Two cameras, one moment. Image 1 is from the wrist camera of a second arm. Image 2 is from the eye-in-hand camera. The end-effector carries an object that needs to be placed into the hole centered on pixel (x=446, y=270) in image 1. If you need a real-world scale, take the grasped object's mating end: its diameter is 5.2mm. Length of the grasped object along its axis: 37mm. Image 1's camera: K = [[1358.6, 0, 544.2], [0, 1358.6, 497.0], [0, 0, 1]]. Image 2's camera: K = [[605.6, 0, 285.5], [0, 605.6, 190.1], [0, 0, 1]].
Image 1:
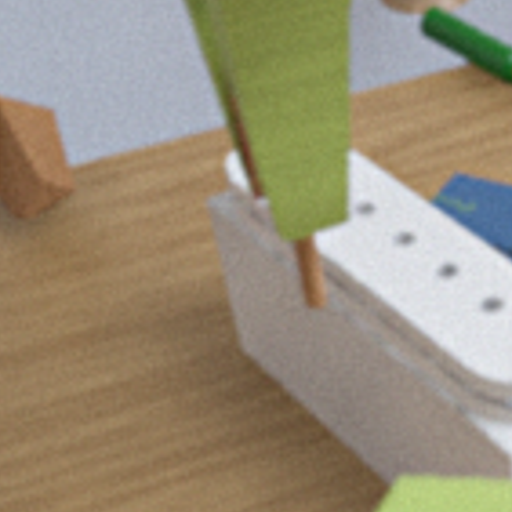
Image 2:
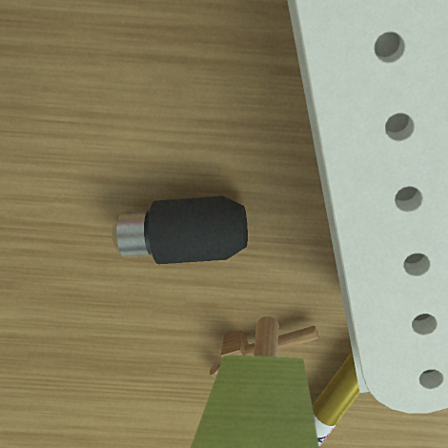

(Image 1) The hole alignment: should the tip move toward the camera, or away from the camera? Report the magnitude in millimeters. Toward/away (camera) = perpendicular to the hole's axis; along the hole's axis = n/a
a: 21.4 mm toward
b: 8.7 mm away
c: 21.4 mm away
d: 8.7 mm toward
c
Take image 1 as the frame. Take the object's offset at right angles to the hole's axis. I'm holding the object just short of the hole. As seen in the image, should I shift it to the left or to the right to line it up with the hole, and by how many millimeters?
To the right, 30.9 mm
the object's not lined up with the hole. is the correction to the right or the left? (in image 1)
to the right
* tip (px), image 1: (316, 303)
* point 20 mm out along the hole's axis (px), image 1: (438, 200)
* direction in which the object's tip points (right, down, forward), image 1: [0.03, 0.70, 0.72]
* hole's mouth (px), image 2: (416, 264)
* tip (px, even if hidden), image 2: (267, 324)
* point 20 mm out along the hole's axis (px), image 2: (433, 311)
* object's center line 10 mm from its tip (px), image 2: (265, 351)
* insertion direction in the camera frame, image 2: [0.02, -0.39, 0.92]
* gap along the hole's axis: 11.2 mm
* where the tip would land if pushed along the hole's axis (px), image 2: (269, 298)
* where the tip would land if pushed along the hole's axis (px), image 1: (323, 342)
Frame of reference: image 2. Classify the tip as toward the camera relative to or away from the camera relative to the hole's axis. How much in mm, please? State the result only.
4.7 mm away
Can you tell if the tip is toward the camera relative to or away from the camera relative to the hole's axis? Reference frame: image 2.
away
